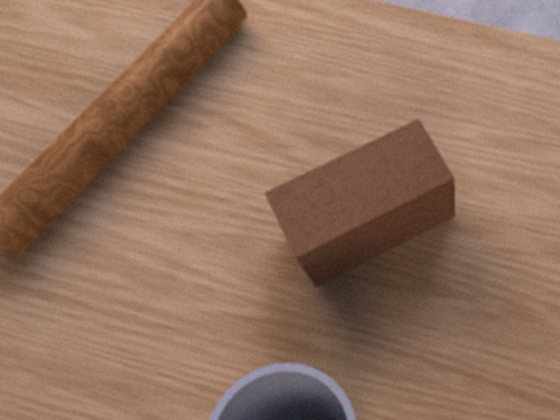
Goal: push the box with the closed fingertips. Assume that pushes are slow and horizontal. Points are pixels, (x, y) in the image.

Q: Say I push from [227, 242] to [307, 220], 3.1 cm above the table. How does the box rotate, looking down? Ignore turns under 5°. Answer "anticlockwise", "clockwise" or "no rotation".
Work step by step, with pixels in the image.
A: In the image, it goes mostly right.
The center of mass is at [366, 205].
The push's line passes through the center of mass.
Pushing right, through the center of mass, slides it with almost no turn.
Answer: no rotation
